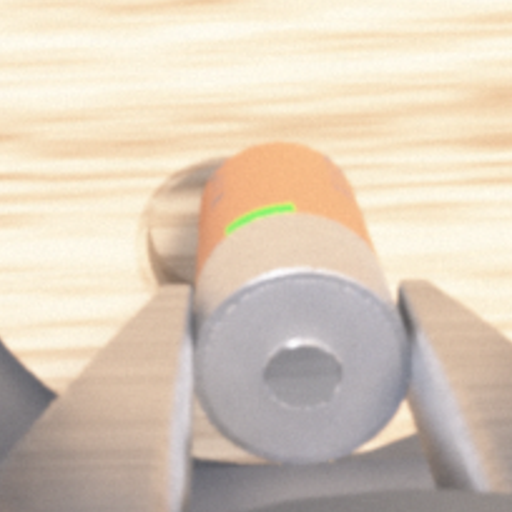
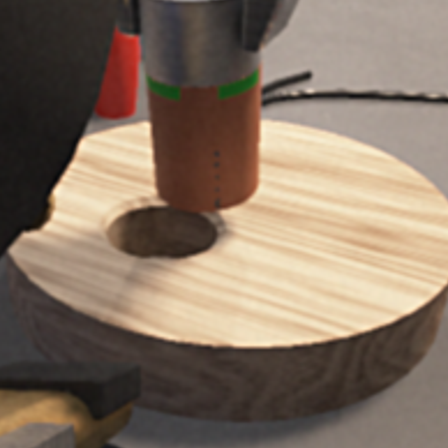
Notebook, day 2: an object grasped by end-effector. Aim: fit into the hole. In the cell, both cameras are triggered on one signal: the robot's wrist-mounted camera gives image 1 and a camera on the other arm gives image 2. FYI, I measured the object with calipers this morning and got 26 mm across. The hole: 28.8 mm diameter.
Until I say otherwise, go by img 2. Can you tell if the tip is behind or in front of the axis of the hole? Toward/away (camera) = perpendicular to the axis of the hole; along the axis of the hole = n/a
Behind

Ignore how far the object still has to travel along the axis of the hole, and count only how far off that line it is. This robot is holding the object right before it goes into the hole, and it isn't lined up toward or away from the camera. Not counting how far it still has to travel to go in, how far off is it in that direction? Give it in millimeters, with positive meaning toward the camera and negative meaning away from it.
-3.5 mm

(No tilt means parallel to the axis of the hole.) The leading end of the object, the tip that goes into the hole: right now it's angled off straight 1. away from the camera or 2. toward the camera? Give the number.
1

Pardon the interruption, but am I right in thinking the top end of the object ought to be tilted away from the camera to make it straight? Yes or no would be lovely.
Yes

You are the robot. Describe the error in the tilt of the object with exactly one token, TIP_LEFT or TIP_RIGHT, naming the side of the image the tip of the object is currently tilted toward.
TIP_RIGHT

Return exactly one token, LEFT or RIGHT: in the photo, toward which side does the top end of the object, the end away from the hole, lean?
LEFT
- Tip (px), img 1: (278, 216)
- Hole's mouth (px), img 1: (228, 247)
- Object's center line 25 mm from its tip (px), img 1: (288, 280)
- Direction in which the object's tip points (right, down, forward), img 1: [0.00, -0.27, 0.96]
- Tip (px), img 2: (206, 184)
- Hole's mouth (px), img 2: (162, 225)
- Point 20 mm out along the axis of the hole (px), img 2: (163, 153)
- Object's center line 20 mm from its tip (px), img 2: (204, 110)
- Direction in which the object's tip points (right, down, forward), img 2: [0.10, 0.76, 0.65]
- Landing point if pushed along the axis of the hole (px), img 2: (204, 220)
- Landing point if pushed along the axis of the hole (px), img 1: (273, 200)

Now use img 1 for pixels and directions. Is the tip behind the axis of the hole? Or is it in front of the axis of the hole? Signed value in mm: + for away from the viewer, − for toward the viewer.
-6.4
